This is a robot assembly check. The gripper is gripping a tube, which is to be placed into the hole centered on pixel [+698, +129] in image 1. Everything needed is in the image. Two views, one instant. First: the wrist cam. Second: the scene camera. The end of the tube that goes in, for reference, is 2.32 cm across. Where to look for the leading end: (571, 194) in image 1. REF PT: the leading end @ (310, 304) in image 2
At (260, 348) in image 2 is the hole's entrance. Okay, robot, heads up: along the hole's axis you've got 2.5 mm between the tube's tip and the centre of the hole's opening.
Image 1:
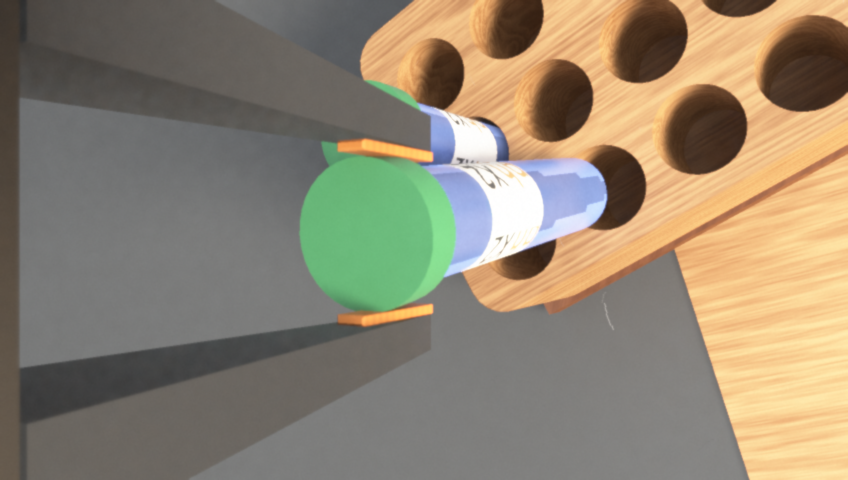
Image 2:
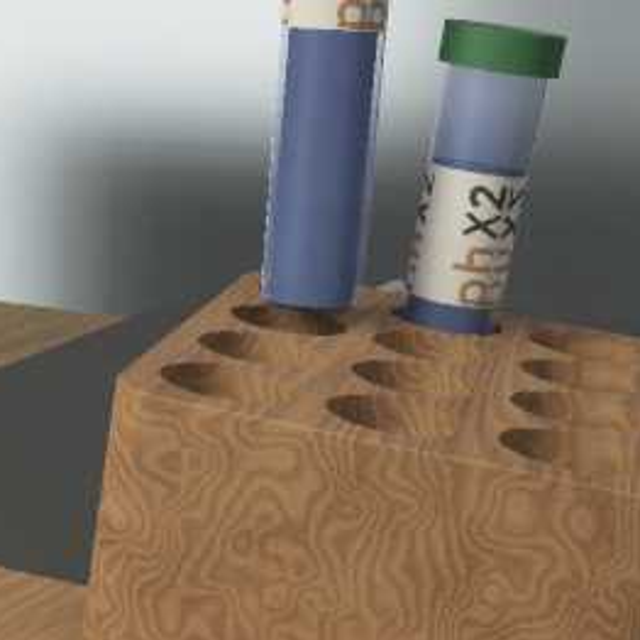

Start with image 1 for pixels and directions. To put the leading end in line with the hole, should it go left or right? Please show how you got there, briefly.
Leading end at (571, 194), hole at (698, 129)
Gap along the axis ≈ 2.5 mm
Pushed straight in, it lands at (573, 194)
Its miss has a component of 124.8 px left
Scale that way ≈ 3.27 px/mm
Offset = 124.8 / 3.27 = 38.2 mm
So: Right
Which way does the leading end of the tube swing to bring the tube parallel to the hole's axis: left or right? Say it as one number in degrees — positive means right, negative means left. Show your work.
Leading end at (571, 194)
50 mm back along its center line: (513, 205)
If it were straight, that would be at (511, 185)
The difference has a component of 1.4 px right
At about 3.59 px/mm, that's 1.4 / 3.59 = 0.4 mm
Its back end leans asin(0.4 / 50) = 0° that way
So: 0
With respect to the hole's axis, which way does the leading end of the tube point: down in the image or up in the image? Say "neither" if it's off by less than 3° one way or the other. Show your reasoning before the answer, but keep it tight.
Leading end at (571, 194)
50 mm back along its center line: (513, 205)
If it were straight, that would be at (511, 185)
The difference has a component of 20.0 px down in the image
At about 3.85 px/mm, that's 20.0 / 3.85 = 5.2 mm
Its back end leans asin(5.2 / 50) = 6° that way, so its leading end points up in the image
So: Up
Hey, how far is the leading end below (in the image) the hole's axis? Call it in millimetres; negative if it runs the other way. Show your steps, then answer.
Leading end at (571, 194), hole at (698, 129)
Gap along the axis ≈ 2.5 mm
Pushed straight in, it lands at (573, 194)
Its miss has a component of 59.9 px down in the image
Scale that way ≈ 3.24 px/mm
Offset = 59.9 / 3.24 = 18.5 mm
So: 18.5
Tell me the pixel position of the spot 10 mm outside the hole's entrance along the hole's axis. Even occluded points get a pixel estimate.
(692, 125)
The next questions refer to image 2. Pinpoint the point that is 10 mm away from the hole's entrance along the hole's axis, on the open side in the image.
(268, 301)
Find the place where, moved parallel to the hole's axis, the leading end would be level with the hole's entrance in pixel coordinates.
(308, 315)
